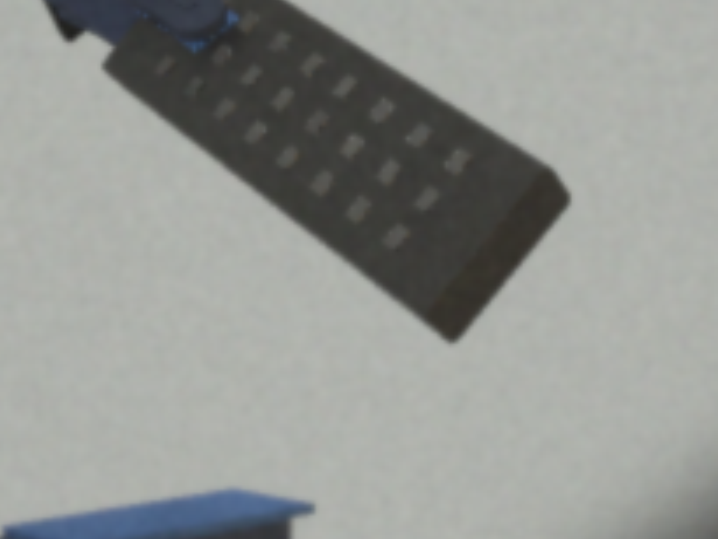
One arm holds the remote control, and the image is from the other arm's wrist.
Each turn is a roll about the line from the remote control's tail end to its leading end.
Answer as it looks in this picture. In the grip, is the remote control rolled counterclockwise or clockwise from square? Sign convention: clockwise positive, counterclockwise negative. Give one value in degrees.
-17.8
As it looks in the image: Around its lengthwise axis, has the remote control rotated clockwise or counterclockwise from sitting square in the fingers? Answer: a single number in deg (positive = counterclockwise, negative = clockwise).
17.8
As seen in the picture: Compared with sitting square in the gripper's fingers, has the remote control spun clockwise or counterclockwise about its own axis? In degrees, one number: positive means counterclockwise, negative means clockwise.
17.8
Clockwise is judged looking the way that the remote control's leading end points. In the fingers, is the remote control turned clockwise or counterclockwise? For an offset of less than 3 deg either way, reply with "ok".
Clockwise
